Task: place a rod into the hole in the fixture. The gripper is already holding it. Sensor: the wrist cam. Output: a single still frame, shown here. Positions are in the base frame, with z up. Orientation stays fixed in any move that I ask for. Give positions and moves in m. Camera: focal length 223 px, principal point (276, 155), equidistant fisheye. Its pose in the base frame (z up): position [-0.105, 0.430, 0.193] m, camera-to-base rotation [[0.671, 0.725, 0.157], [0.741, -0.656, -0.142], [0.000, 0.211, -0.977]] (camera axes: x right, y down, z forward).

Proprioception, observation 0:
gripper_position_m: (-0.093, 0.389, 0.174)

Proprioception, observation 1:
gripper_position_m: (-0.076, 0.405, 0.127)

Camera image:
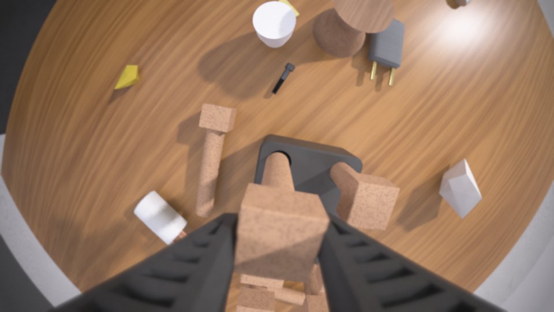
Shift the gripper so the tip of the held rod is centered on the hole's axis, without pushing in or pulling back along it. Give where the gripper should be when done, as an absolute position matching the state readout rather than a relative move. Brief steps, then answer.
Now at (-0.076, 0.405, 0.127)
Move by (0.000, 0.002, 0.000)
x: -0.076 + 0.000 = -0.076
y: 0.405 + 0.002 = 0.407
z: 0.127 + 0.000 = 0.127
=> (-0.076, 0.407, 0.127)

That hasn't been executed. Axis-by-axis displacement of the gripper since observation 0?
(0.017, 0.016, -0.047)
